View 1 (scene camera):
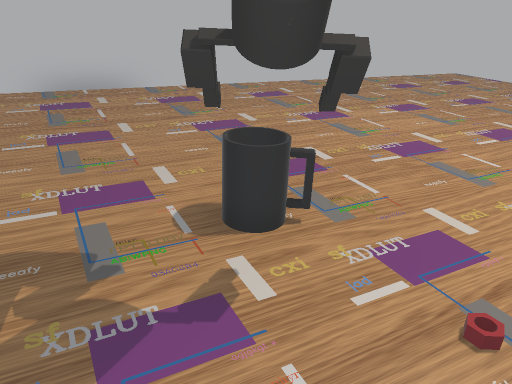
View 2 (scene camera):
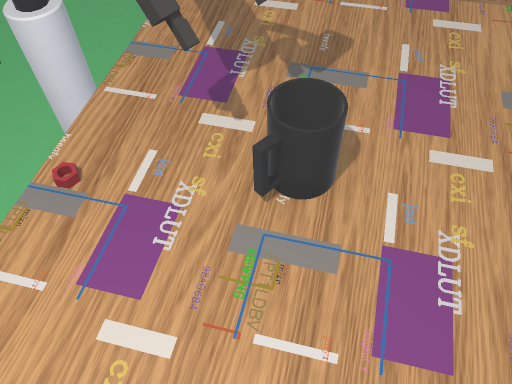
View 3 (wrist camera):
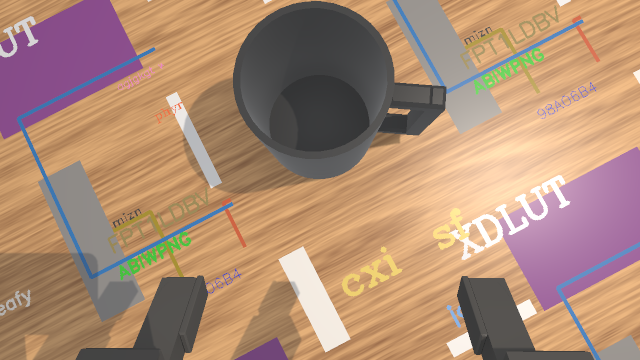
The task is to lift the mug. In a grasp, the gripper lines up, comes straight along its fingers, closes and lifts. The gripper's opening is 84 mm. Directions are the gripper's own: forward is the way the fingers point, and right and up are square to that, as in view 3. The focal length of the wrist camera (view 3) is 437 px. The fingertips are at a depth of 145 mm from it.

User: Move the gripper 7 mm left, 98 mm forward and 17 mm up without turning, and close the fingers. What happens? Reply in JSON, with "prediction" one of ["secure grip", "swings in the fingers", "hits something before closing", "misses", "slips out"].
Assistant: {"prediction": "secure grip"}

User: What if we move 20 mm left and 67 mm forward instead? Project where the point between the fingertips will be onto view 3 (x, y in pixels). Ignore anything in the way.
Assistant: [287, 173]

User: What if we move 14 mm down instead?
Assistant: [331, 312]

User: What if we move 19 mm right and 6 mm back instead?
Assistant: [390, 299]
